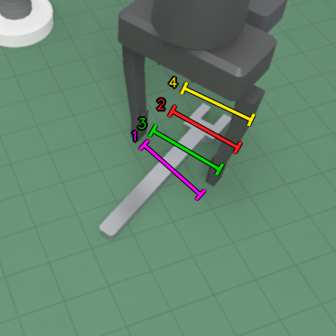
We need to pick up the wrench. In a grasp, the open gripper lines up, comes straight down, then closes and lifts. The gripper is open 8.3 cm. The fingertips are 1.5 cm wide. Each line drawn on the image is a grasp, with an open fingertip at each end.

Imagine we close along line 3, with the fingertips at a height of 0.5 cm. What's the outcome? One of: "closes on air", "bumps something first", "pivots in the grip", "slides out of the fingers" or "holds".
holds
